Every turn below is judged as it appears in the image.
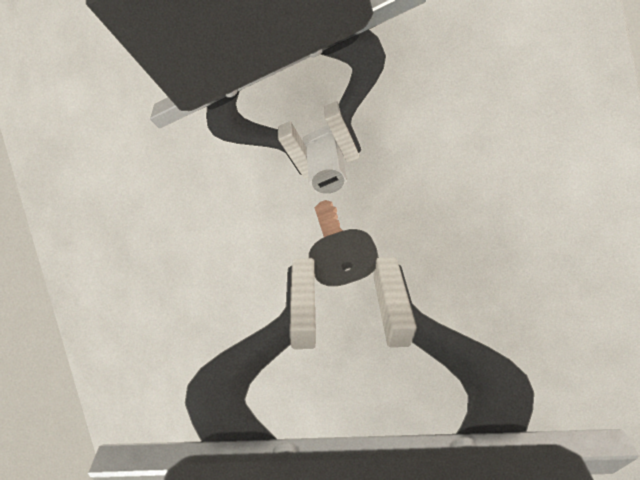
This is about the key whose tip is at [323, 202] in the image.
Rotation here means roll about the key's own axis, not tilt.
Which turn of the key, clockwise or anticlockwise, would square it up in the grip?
Clockwise
